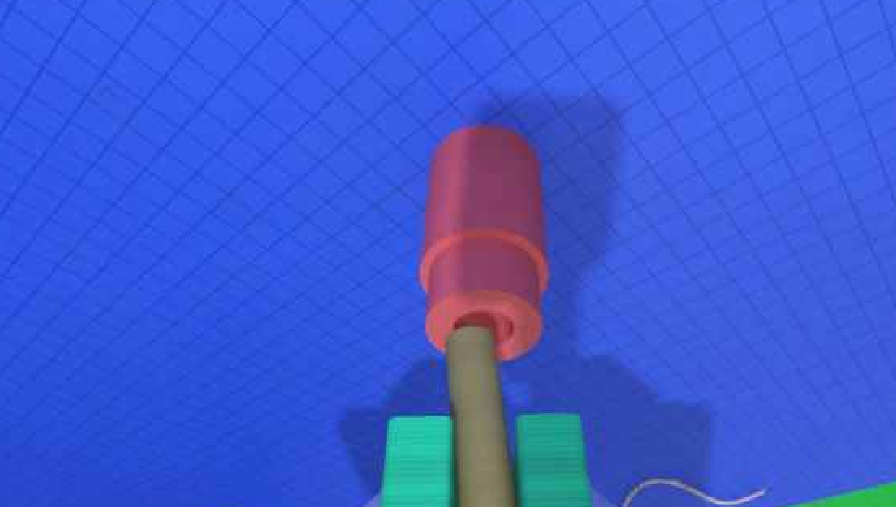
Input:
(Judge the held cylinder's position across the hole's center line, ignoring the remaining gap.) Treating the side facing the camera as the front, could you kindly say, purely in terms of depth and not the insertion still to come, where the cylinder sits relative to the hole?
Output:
In front of it
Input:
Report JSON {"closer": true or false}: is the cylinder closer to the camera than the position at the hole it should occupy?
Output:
{"closer": true}
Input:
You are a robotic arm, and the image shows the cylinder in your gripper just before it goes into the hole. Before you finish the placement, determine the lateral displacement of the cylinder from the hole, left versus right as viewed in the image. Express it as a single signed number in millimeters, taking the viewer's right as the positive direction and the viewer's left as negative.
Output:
-3 mm
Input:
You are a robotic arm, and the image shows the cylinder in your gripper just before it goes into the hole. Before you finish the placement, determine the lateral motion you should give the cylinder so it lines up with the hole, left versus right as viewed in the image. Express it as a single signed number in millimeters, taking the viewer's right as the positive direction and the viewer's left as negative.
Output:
+3 mm
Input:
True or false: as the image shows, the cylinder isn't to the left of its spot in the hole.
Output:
False
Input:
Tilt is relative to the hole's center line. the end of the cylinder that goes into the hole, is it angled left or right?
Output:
left
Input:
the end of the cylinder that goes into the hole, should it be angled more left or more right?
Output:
right
